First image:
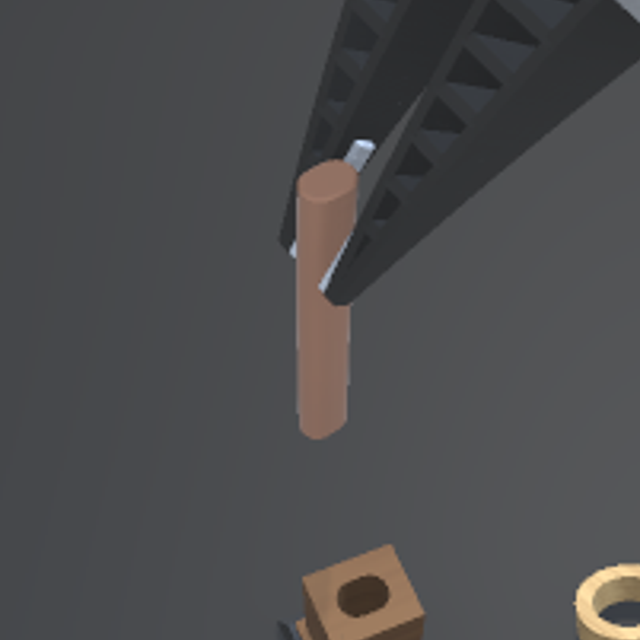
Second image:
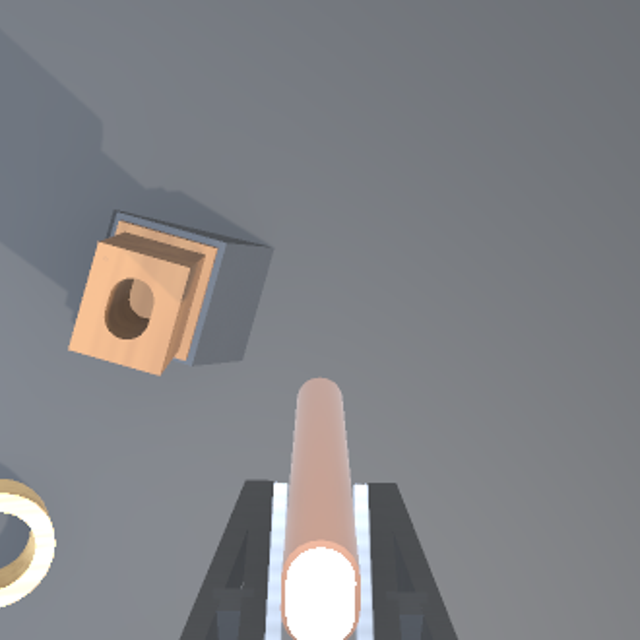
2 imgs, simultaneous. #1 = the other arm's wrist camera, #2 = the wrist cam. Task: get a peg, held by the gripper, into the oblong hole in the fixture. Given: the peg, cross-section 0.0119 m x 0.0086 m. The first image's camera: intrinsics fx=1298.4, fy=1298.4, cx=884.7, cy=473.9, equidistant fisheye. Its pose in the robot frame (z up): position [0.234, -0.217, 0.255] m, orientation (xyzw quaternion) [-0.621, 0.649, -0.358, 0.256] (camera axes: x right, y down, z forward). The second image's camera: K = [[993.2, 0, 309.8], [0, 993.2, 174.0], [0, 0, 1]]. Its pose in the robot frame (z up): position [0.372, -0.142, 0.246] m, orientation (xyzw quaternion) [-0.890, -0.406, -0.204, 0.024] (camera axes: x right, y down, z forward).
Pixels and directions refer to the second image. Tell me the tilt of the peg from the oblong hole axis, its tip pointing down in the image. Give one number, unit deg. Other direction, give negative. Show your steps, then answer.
Tip at [319, 408]
50 mm back along its center line: [320, 498]
If it were straight, that would be at [320, 498]
The difference has a component of 0.0 px up in the image
At about 7.21 px/mm, that's 0.0 / 7.21 = 0.0 mm
Its back end leans asin(0.0 / 50) = 0° that way
Final answer: 0

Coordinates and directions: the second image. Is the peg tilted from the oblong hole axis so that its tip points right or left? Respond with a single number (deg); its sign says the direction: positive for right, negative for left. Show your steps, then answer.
Tip at [319, 408]
50 mm back along its center line: [320, 498]
If it were straight, that would be at [320, 498]
The difference has a component of 0.0 px left
At about 7.24 px/mm, that's 0.0 / 7.24 = 0.0 mm
Its back end leans asin(0.0 / 50) = 0° that way
Final answer: 0

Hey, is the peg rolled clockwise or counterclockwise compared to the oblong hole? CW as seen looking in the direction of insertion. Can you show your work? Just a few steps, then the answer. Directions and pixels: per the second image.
Across its tip, its midline runs from [300, 407] to [339, 408]
Matched to the oblong hole, that would run from [300, 402] to [338, 413]
So it's rolled about 15° counterclockwise
Final answer: Counterclockwise

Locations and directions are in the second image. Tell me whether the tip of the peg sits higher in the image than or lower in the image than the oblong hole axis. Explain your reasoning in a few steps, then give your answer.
Tip at [319, 408], oblong hole at [129, 308]
Gap along the axis ≈ 7.8 mm
Pushed straight in, it lands at [319, 398]
Its miss has a component of 89.2 px down in the image
Scale that way ≈ 5.08 px/mm
Offset = 89.2 / 5.08 = 17.6 mm
Final answer: Lower

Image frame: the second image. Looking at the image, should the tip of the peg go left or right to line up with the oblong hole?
Left
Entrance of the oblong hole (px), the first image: [363, 596]
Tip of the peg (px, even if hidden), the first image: [322, 420]
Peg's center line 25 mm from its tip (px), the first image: [323, 357]
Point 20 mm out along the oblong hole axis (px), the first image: [363, 555]
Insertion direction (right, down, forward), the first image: [-0.36, 0.50, 0.79]
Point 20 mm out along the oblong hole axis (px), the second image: [107, 325]
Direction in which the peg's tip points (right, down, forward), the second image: [0.01, -0.01, 1.00]
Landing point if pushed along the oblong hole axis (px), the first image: [323, 438]

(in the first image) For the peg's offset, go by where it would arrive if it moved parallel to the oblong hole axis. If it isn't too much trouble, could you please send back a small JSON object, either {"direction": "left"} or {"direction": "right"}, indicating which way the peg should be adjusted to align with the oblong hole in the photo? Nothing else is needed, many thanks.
{"direction": "right"}

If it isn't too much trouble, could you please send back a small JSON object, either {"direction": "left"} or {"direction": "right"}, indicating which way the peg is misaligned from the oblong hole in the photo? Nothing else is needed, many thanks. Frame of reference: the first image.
{"direction": "left"}
